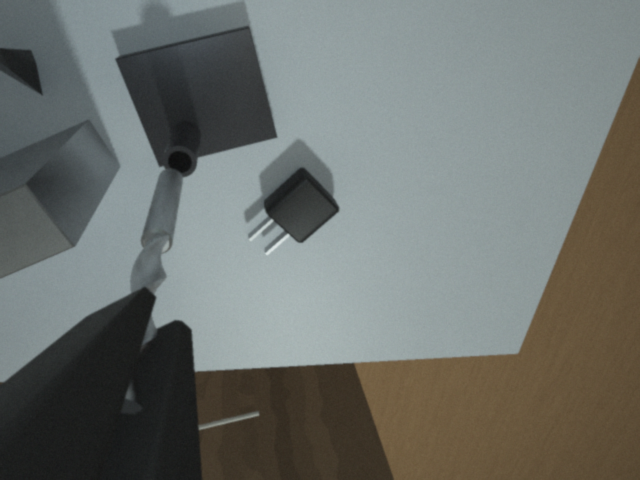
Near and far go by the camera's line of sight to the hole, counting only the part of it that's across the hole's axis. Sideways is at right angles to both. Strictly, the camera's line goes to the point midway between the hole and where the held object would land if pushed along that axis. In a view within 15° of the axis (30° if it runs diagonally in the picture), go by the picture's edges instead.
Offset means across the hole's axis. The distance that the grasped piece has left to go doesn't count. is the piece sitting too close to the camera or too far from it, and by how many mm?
too far from the camera, 2.1 mm
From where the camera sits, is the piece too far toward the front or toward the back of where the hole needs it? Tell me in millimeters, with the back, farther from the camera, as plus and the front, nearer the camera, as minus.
+2.1 mm
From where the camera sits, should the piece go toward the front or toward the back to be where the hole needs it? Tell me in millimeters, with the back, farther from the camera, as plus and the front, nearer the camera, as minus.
-2.1 mm
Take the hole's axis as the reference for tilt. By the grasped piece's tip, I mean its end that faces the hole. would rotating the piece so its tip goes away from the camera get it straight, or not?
yes
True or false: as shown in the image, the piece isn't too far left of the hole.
False
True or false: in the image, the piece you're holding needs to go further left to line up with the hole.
False
